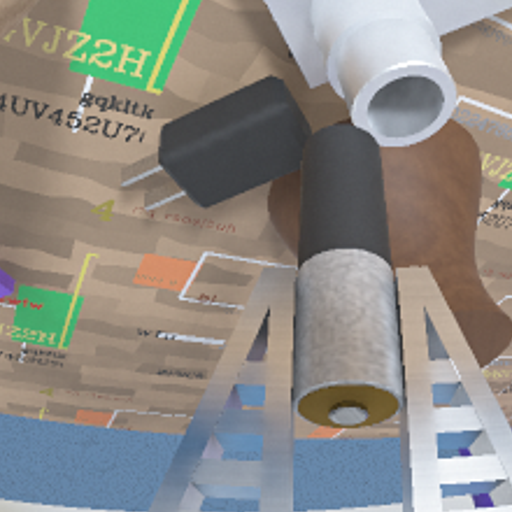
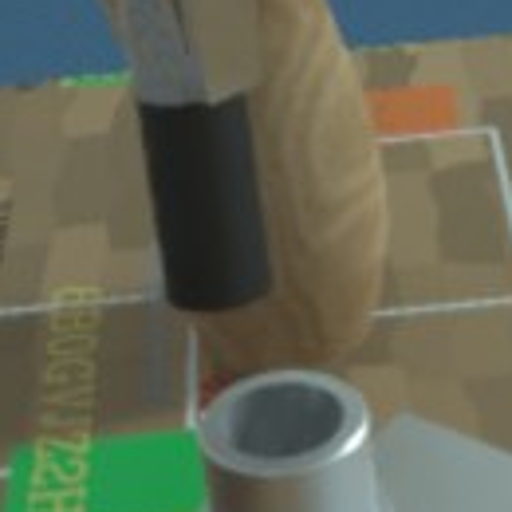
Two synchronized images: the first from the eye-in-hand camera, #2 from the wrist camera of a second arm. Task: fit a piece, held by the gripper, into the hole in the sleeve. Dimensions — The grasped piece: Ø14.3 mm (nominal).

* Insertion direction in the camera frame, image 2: [0.08, 0.85, 0.52]
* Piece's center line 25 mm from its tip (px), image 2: (193, 114)
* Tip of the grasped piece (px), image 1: (341, 153)

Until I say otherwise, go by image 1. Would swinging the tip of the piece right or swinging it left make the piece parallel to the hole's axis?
Left

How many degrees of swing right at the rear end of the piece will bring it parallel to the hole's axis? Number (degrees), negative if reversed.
9
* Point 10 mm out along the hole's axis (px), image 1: (420, 141)
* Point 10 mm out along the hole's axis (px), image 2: (274, 356)
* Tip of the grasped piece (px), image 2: (220, 293)

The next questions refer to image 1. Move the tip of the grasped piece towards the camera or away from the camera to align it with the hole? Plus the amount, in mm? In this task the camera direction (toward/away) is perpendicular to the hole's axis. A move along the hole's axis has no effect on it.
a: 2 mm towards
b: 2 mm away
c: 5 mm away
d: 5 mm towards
c
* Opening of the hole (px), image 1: (405, 107)

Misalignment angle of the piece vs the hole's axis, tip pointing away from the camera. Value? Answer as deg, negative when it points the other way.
7

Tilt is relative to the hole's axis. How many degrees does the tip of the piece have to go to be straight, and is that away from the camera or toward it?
7°, toward the camera
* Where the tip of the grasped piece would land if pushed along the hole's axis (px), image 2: (229, 362)
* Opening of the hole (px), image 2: (282, 419)
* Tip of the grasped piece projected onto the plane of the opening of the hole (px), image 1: (329, 114)
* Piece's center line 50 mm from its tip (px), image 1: (348, 408)
